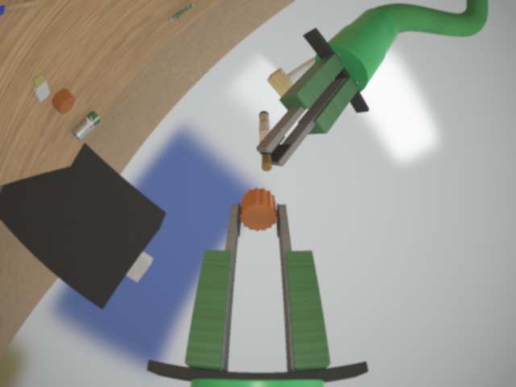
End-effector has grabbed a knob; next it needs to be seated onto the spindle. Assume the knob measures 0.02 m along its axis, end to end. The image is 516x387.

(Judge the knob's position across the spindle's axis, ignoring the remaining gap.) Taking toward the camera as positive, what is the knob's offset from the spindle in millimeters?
-31.2 mm

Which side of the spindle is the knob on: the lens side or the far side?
the far side

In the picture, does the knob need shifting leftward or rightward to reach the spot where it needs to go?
It needs shifting rightward.
